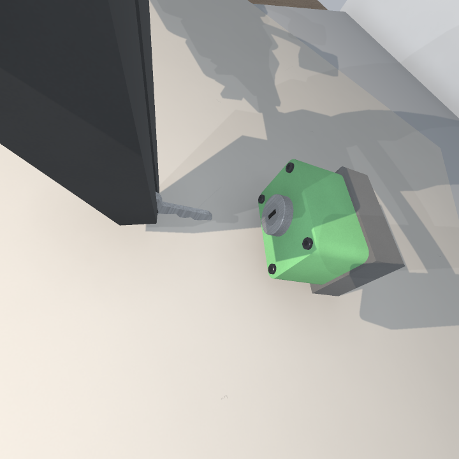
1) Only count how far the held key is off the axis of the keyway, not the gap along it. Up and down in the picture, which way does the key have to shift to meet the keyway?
Up
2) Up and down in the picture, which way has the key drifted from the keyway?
Down
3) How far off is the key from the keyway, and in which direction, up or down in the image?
8.8 mm down
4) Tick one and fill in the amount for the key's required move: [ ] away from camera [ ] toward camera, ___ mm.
Toward camera, 3.9 mm
